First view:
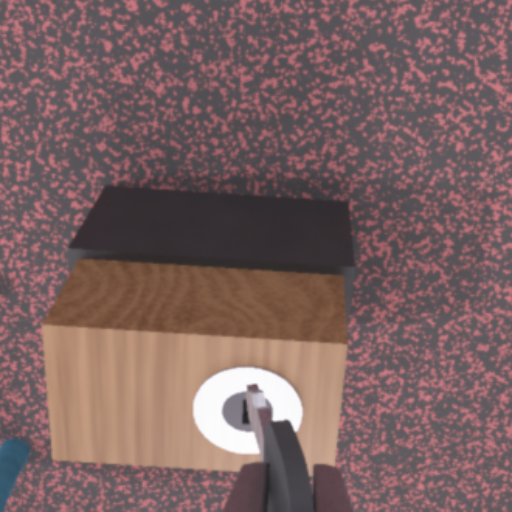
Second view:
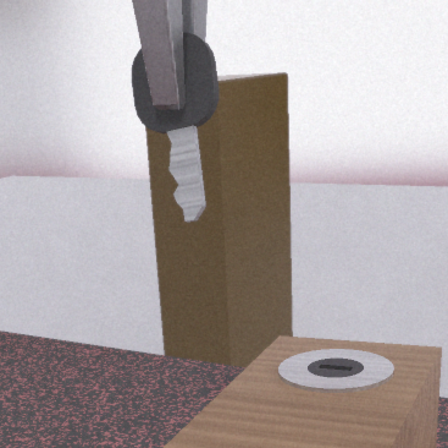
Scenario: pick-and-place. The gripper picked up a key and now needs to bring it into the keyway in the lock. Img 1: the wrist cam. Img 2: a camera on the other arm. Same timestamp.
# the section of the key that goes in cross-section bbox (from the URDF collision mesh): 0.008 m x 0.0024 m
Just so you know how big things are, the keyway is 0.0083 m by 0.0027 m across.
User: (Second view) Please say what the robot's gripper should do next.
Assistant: Tilt the key's rear end 5° right and 16° to the near side, pivoting on its tip. Move the key 35 mm right and 15 mm to the near side. Then slide it straight in.
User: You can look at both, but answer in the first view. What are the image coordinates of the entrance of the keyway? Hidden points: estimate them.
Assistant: (247, 411)
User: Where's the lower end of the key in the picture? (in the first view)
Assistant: (251, 389)
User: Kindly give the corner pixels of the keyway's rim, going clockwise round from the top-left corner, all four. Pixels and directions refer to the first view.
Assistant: (243, 399), (253, 399), (252, 424), (241, 423)
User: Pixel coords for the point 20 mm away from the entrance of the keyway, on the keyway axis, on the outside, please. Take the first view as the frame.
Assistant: (240, 471)
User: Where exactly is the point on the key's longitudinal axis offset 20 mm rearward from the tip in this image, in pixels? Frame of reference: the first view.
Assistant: (271, 450)
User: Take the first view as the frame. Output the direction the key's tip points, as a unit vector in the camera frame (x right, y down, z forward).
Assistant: [-0.23, -0.22, 0.95]
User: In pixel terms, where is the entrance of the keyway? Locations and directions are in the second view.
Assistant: (335, 367)
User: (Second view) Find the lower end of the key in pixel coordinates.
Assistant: (191, 221)
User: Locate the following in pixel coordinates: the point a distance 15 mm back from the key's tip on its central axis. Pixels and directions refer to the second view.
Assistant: (183, 159)
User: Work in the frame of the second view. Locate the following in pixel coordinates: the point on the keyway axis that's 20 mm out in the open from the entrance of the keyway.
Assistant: (335, 288)
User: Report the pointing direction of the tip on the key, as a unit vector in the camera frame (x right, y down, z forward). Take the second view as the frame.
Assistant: [0.12, 0.98, 0.14]
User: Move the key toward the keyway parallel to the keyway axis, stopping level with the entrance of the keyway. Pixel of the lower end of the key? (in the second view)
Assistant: (199, 353)
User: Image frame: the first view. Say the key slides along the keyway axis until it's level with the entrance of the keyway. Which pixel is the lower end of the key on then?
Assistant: (262, 290)
